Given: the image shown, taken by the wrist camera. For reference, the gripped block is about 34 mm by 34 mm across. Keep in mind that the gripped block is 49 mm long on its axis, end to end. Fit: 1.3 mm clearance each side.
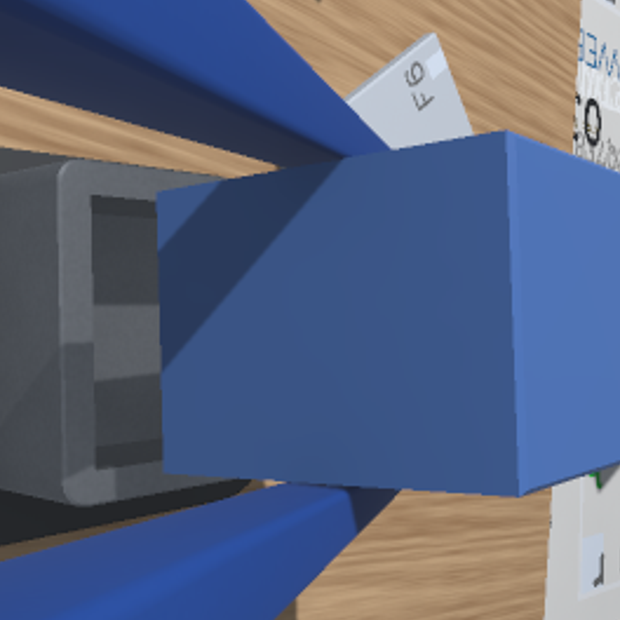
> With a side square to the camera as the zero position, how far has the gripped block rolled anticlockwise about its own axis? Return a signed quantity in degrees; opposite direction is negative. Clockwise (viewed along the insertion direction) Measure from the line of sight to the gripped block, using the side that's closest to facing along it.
-2
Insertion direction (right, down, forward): [-0.77, 0.00, 0.64]
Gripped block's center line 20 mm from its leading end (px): (372,325)
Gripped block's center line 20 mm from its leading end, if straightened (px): (362,332)
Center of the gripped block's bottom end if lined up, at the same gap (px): (265,330)
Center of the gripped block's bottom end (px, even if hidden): (252,331)
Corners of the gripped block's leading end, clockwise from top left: (156,198), (324,223), (331,440), (163,467)
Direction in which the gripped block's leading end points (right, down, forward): [-0.83, 0.04, 0.56]
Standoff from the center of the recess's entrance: 13.5 mm
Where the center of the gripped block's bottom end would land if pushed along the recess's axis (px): (190,331)
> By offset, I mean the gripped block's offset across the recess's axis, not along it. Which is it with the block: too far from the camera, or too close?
Too close to the camera, 2.4 mm.
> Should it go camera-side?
No.
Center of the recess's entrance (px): (203,329)
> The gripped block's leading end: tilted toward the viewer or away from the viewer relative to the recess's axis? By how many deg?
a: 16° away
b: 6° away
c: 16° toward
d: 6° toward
d
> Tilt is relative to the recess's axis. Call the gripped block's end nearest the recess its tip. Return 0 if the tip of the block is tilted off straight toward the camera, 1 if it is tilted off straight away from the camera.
0
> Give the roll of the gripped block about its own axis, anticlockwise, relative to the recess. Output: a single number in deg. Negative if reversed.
-1
